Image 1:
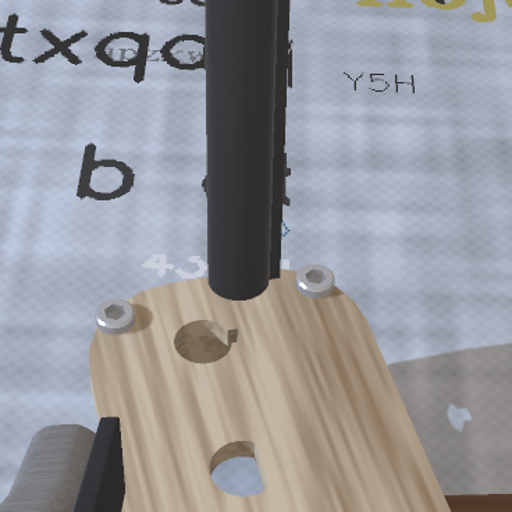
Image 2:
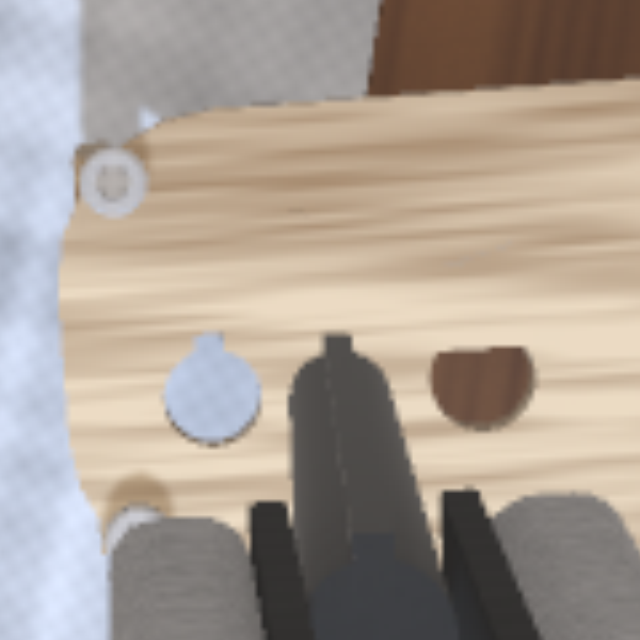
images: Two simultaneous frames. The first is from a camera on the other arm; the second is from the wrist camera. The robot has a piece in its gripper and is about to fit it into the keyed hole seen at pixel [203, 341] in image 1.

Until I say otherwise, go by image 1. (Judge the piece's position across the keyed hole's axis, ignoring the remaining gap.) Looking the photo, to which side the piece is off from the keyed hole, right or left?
Right
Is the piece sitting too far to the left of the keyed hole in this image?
No
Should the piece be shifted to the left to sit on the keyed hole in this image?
Yes
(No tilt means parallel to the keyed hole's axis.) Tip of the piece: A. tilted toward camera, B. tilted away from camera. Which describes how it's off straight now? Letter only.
A
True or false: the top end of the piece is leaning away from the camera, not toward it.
True
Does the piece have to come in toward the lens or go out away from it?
out
